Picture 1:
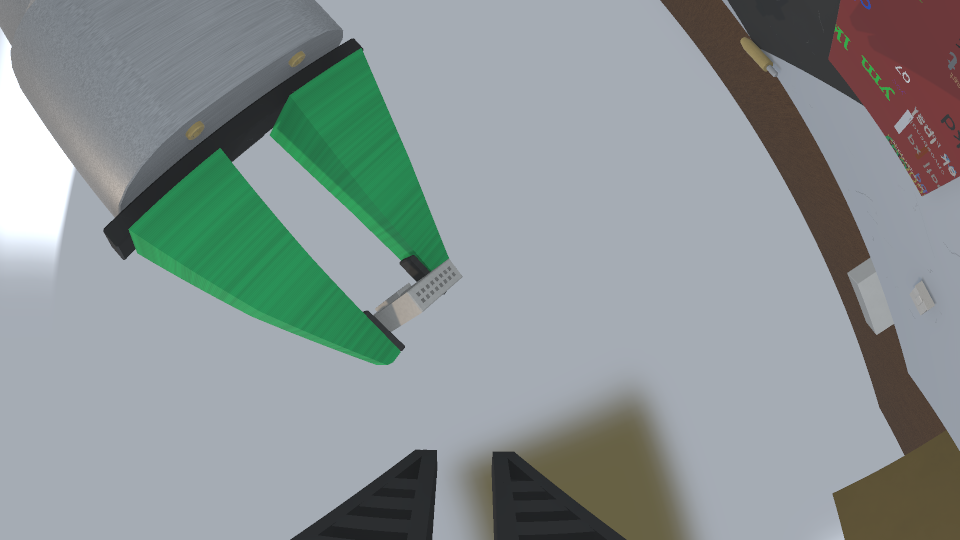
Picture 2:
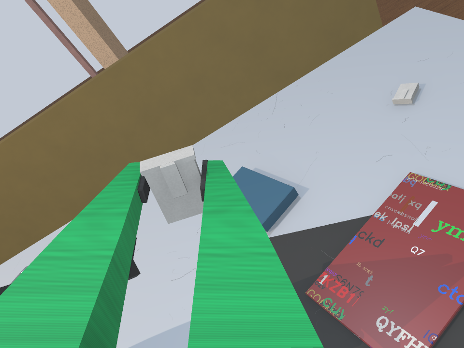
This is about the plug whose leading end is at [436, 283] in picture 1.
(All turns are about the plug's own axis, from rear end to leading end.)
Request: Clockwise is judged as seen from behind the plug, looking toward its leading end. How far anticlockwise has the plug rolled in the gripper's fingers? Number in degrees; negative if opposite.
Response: 12
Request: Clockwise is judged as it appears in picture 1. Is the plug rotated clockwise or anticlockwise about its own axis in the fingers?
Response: clockwise
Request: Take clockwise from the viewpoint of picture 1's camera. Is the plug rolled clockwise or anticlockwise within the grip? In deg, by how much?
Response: 12 deg clockwise
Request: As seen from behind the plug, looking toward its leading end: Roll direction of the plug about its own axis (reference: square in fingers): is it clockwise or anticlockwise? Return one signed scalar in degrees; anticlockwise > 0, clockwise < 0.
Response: 12
